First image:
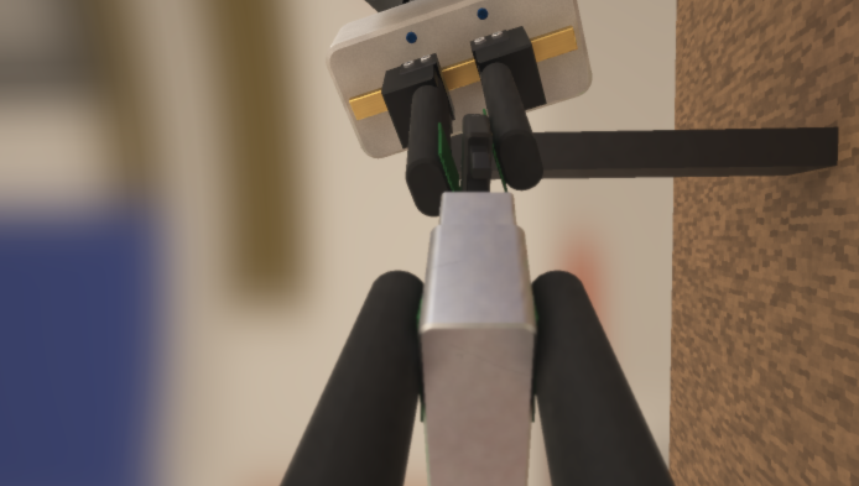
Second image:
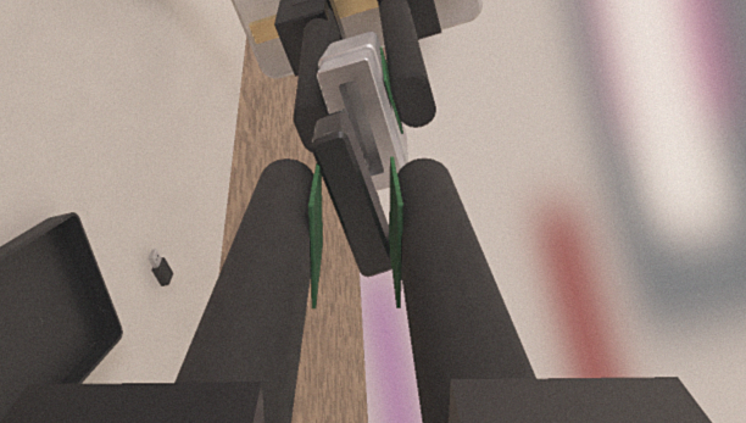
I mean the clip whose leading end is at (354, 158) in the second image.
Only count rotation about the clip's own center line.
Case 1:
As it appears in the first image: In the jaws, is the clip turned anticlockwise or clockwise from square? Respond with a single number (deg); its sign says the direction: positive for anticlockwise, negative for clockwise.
-19.3
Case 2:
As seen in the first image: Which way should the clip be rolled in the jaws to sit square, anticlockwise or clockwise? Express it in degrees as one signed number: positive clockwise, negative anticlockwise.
-19.3
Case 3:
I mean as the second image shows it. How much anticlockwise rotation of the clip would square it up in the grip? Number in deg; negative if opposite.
-19.3
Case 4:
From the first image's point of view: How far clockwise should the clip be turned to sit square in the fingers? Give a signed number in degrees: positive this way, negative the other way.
-19.3
